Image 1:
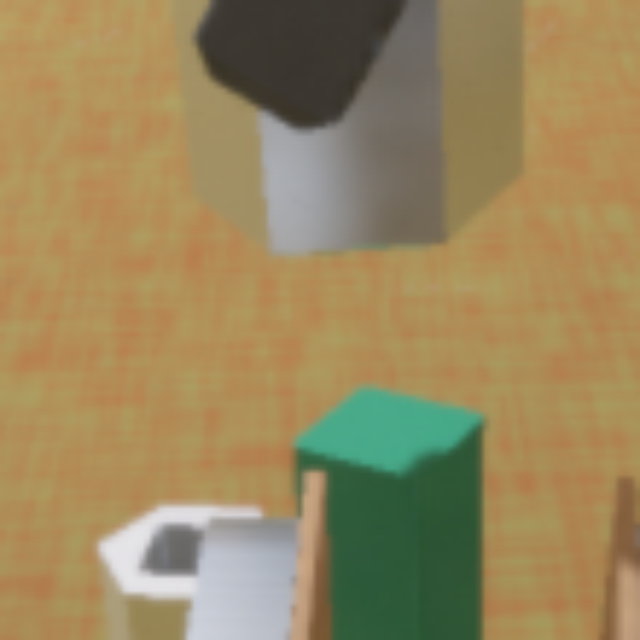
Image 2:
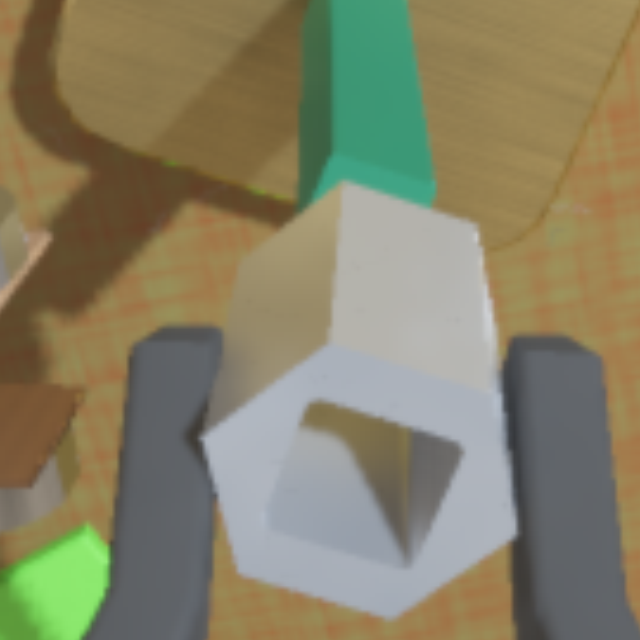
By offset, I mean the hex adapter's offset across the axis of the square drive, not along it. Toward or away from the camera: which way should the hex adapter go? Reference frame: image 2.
Away from the camera
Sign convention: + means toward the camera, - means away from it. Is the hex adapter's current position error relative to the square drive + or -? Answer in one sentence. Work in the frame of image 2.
The error is +.
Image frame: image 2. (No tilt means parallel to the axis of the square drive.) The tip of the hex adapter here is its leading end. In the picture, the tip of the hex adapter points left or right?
right
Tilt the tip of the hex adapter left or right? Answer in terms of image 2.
Left
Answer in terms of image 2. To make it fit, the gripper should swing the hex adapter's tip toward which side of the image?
Left
